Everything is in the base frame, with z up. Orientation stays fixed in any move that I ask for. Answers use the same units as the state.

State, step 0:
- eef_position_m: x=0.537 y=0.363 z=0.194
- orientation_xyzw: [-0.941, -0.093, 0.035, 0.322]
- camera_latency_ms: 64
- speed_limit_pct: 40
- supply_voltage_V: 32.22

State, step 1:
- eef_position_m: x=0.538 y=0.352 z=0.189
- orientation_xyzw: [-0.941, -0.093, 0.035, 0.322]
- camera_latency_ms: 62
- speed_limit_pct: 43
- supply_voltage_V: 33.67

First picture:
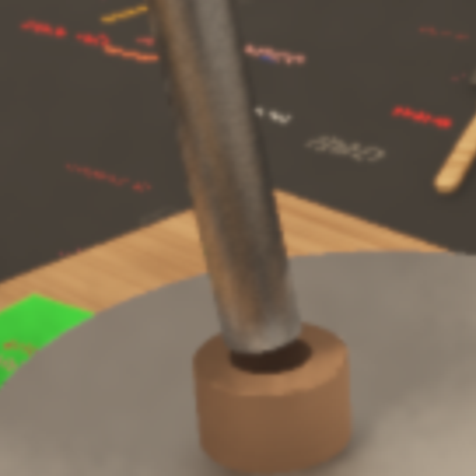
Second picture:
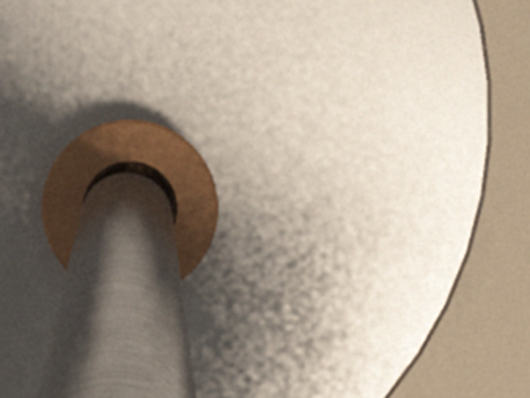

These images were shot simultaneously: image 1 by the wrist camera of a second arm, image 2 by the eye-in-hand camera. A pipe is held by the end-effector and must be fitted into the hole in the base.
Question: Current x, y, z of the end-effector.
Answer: x=0.538 y=0.352 z=0.189

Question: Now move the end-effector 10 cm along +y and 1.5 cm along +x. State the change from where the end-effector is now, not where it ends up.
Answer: x=0.015 y=0.100 z=0.000
